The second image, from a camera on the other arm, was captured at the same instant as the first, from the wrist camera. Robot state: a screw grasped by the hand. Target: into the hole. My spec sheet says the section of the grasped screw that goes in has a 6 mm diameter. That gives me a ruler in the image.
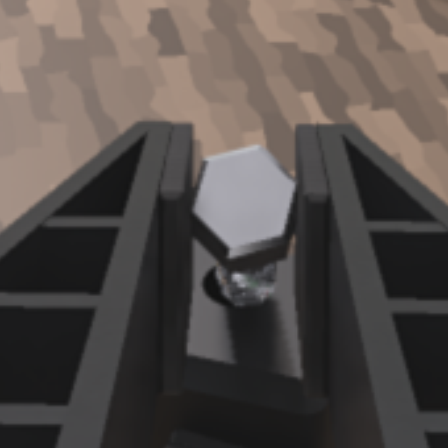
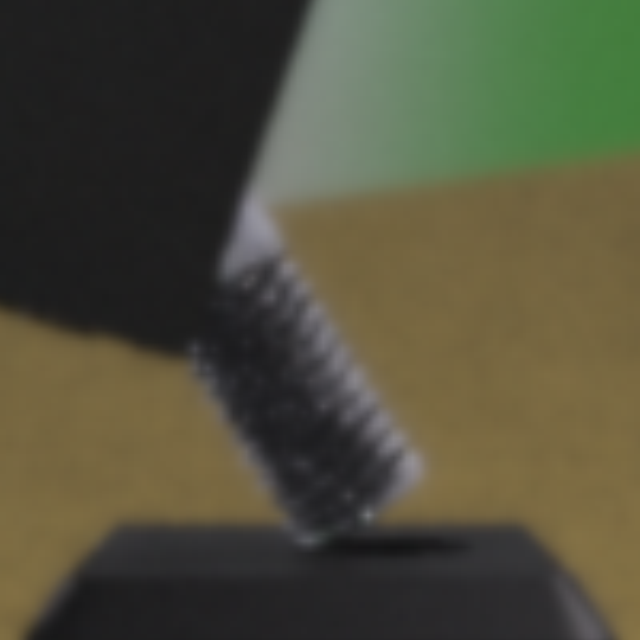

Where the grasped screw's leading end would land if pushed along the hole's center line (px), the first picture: (247, 291)
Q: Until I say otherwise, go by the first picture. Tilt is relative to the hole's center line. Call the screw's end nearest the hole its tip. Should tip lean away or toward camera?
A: toward
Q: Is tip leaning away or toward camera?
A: away
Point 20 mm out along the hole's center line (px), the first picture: (235, 120)
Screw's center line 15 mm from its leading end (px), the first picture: (245, 229)
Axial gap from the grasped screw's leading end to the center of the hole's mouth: 2 mm
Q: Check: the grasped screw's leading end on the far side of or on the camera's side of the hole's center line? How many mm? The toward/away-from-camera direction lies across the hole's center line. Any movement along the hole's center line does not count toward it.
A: 1 mm to the camera's side
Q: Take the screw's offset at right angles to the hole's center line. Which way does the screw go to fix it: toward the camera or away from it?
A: Away from the camera, 1 mm.
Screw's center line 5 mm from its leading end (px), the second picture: (292, 397)
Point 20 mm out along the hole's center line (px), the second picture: (381, 26)
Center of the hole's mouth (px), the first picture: (235, 283)
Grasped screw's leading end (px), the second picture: (361, 508)
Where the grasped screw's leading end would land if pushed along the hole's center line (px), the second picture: (361, 550)
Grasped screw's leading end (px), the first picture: (247, 279)
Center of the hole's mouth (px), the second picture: (382, 546)
